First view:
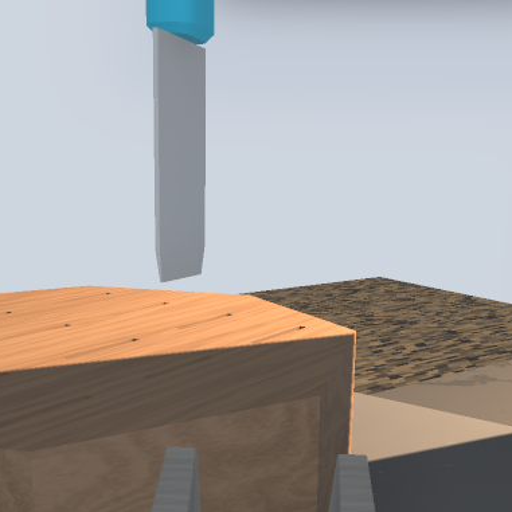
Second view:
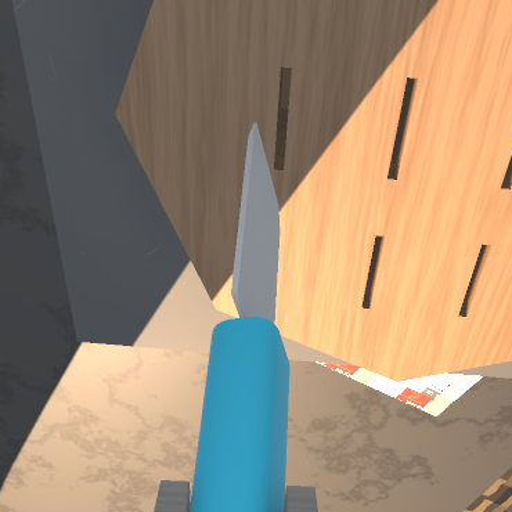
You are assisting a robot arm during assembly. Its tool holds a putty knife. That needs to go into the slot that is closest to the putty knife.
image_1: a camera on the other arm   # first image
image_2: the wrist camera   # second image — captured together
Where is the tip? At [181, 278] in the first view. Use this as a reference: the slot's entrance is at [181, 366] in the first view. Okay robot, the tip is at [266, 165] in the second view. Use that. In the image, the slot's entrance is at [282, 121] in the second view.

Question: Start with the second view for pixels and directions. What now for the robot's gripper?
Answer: Tilt the putty knife's rear end 3.2 degrees nearer to the camera, pivoting on its tip. Roll it 16.3 degrees clockwise, as seen from its rear end. Shift the putty knife 0.26 cm to the right and 0.16 cm further from the camera. Then slide it straight in.
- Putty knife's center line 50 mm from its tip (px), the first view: [181, 72]
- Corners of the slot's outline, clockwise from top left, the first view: [141, 377], [210, 354], [217, 356], [148, 379]
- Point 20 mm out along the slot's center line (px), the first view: [179, 294]
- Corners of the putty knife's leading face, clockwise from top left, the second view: [254, 124], [256, 123], [278, 203], [275, 204]
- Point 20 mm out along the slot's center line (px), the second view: [278, 162]
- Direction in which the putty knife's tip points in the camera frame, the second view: [0.05, -0.80, 0.60]
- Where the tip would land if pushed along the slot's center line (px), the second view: [273, 114]
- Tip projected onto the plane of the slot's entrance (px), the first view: [184, 369]
